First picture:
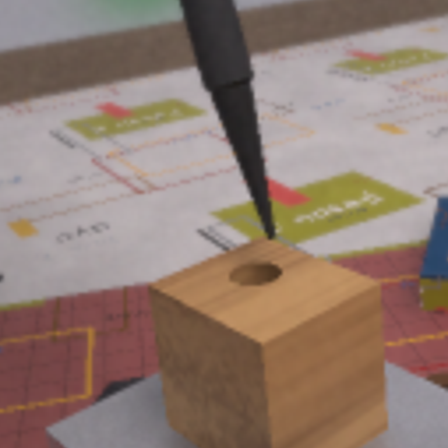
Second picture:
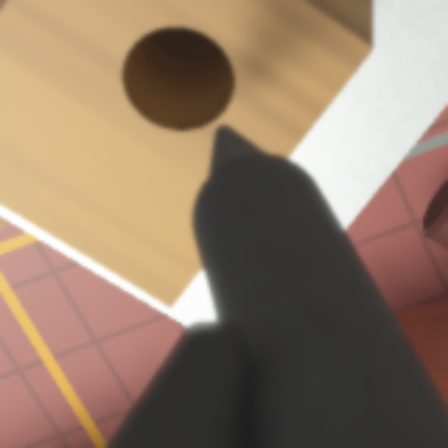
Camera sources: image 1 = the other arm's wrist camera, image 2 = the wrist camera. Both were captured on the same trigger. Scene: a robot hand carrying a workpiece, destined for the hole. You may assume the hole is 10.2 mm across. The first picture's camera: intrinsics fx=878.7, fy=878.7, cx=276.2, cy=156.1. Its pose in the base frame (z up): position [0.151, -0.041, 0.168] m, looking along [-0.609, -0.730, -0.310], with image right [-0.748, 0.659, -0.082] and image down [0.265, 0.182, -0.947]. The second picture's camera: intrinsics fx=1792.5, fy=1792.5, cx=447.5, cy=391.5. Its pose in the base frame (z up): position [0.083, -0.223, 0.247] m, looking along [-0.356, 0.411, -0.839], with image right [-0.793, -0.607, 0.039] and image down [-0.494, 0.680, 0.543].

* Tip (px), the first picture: (272, 238)
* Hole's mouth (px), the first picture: (255, 273)
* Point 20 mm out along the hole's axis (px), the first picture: (245, 175)
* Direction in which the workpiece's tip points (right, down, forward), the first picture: [0.26, 0.96, 0.10]
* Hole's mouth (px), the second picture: (178, 79)
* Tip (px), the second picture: (224, 133)
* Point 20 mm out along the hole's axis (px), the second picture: (157, 177)
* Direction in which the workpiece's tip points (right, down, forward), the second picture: [-0.20, -0.34, 0.92]
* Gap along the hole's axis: 5.4 mm
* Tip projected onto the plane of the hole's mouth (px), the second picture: (228, 108)
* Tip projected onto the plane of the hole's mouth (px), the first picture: (274, 264)

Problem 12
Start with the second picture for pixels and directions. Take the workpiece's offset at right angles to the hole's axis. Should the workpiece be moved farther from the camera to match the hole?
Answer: No

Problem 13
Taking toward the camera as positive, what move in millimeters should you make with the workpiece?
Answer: 1.8 mm

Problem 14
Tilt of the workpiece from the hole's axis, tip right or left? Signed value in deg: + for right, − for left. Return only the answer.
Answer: -6

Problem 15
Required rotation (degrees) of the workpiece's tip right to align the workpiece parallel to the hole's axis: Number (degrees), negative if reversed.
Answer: 6

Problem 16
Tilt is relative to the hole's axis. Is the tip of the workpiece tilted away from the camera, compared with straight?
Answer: Yes

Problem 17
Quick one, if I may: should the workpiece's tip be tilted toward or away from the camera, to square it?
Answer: Toward
